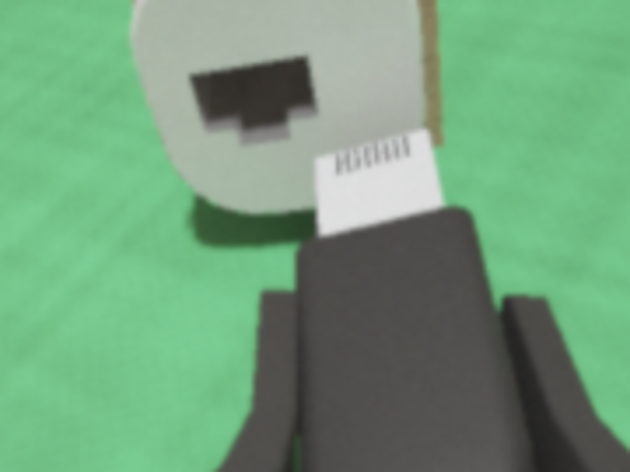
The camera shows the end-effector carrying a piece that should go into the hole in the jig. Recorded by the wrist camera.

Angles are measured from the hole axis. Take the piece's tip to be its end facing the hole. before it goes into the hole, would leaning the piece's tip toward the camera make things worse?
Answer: no

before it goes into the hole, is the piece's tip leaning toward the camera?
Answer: no

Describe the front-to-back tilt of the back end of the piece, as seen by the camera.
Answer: Leaning toward the camera

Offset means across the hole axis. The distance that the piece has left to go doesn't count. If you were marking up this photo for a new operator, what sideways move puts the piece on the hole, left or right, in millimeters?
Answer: Left, 12.5 mm

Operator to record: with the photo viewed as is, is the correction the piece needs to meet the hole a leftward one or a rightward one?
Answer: Leftward

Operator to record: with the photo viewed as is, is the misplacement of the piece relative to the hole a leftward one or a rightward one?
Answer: Rightward

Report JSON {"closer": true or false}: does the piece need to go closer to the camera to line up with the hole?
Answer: {"closer": true}

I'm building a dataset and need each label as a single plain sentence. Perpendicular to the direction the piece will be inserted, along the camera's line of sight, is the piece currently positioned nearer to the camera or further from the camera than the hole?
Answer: It is positioned further from the camera.

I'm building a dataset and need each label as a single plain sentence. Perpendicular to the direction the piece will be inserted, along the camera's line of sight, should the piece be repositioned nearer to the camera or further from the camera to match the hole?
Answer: It should be repositioned nearer to the camera.

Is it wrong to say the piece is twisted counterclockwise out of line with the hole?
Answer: No

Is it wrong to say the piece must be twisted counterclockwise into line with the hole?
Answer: Yes

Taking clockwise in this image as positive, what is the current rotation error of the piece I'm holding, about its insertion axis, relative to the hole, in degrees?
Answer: -7°
